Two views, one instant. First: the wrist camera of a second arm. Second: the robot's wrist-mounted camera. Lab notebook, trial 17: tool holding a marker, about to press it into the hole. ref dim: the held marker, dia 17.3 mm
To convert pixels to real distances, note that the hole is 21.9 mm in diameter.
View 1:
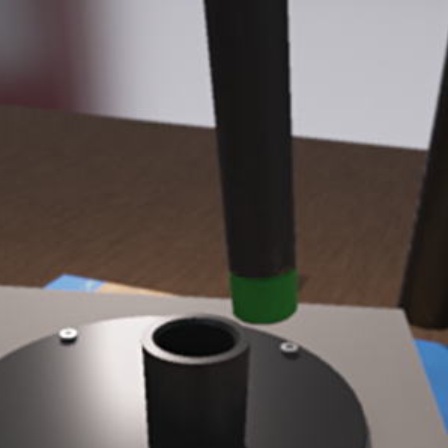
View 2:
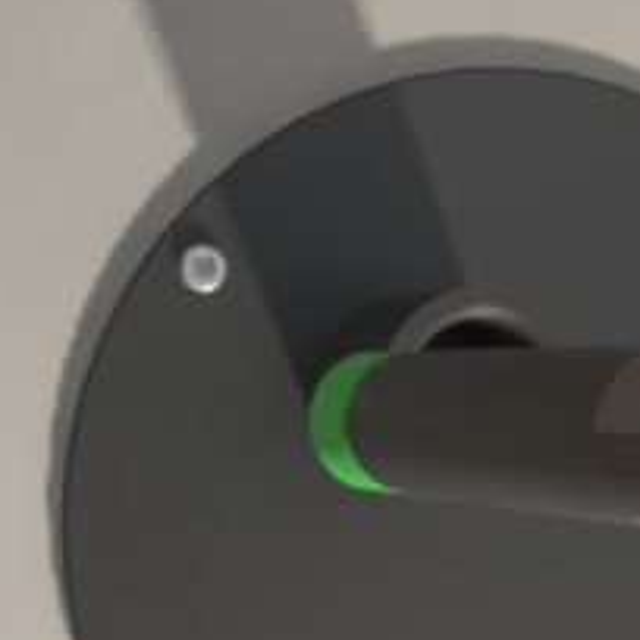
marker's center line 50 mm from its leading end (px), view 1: x=251, y=98
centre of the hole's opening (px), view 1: x=195, y=336
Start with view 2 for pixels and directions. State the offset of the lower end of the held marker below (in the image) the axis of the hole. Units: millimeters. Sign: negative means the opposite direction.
3.6
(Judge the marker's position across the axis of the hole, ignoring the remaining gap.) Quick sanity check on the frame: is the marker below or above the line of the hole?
Below
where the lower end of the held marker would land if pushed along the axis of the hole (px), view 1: x=263, y=339
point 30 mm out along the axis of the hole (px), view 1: x=195, y=225
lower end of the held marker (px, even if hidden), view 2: x=370, y=420
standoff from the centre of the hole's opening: 7.8 mm
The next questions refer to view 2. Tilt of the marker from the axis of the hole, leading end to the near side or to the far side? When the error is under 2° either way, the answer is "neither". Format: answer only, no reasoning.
near side
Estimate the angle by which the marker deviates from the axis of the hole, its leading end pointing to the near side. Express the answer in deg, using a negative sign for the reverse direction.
7
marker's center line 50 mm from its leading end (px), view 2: x=557, y=430
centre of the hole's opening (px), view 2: x=486, y=397
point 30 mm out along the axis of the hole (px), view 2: x=569, y=399
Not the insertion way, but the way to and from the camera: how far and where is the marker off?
18.2 mm too close to the camera
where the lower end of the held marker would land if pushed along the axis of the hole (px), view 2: x=354, y=419
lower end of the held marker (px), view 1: x=265, y=313
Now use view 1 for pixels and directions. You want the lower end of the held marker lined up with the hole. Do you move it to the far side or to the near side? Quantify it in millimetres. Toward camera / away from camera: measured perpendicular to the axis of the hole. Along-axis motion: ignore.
far side, 0.6 mm
